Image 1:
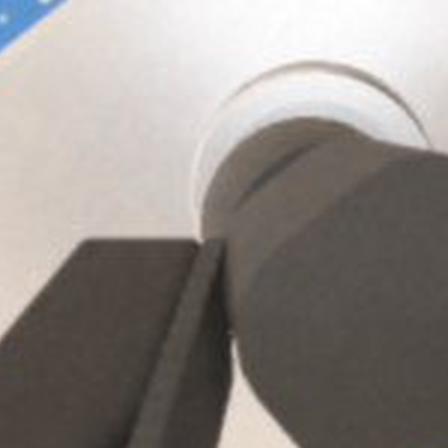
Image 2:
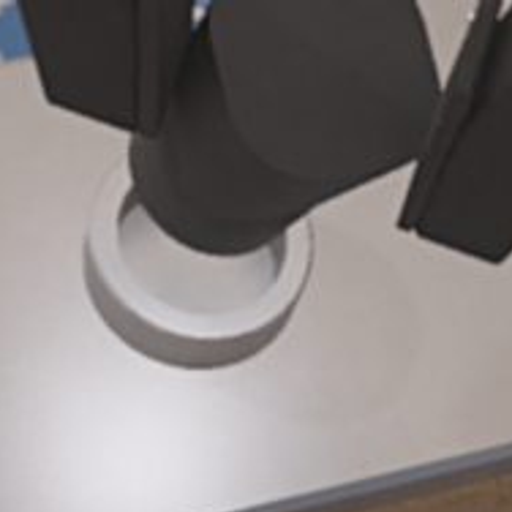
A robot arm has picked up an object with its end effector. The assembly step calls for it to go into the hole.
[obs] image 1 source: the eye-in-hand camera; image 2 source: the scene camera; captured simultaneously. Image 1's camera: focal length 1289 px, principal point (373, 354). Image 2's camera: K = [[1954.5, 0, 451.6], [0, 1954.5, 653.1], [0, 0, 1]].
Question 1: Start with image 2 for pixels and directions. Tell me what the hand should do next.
Swing the object's back end 13° to the left and 3° away from the viewer, pivoting on its tip. Shift the object 1.0 mm to the right and 0.6 mm toward the viewer. Then guide it straight in.
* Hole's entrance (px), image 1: (316, 198)
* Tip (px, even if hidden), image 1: (304, 221)
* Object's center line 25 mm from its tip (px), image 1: (395, 313)
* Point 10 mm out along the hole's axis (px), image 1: (317, 221)
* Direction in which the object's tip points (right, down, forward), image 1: [-0.28, -0.33, 0.90]
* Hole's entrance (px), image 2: (203, 234)
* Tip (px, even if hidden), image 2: (211, 171)
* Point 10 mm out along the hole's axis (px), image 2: (216, 192)
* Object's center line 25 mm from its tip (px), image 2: (314, 77)
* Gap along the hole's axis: 12.5 mm
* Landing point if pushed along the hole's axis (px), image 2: (195, 226)
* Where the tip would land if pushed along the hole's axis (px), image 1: (304, 191)
